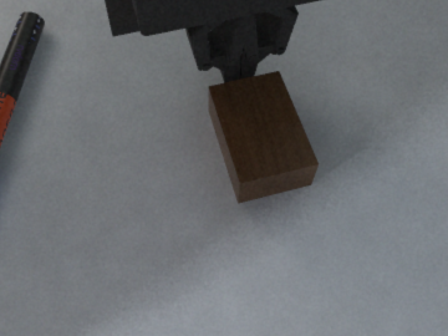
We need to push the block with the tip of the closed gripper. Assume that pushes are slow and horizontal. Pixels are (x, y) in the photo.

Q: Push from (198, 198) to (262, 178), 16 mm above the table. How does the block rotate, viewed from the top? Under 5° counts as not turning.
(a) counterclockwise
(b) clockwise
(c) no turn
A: a

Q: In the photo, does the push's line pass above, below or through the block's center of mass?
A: Below it

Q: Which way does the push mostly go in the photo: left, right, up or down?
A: right
